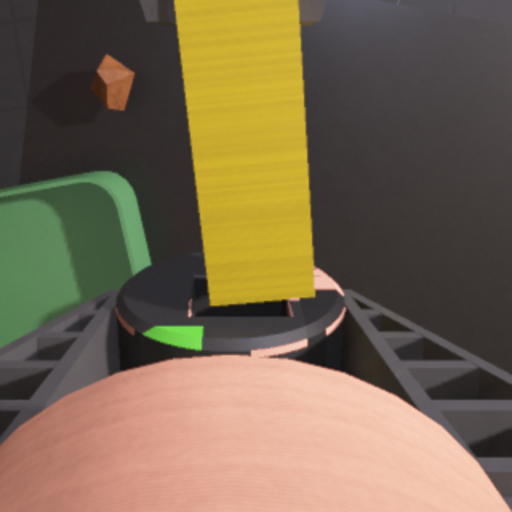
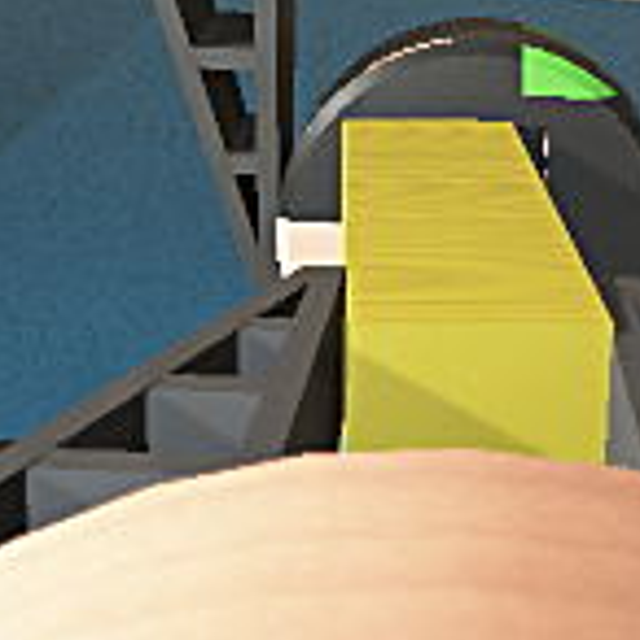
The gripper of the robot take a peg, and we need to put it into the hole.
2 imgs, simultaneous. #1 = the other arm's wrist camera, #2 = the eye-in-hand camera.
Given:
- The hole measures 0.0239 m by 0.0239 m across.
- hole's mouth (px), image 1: (239, 294)
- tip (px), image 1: (260, 280)
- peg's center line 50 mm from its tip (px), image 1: (241, 70)
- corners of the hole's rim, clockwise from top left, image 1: (194, 275), (282, 275), (291, 315), (188, 315)
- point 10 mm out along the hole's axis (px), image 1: (239, 256)
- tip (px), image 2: (425, 200)
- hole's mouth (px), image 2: (461, 208)
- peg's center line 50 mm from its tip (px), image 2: (451, 325)
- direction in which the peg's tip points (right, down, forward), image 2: [-0.07, -0.20, 0.98]
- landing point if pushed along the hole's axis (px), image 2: (426, 192)
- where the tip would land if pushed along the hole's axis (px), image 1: (259, 297)

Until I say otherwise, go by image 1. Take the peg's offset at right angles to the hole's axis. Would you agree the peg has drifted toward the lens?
Yes

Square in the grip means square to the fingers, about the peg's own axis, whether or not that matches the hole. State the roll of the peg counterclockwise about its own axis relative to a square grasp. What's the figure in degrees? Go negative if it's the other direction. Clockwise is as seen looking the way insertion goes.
0.0

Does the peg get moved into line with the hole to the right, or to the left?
left

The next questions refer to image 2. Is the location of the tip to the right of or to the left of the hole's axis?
left

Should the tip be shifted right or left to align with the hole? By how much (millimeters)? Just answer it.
right, 5.3 mm
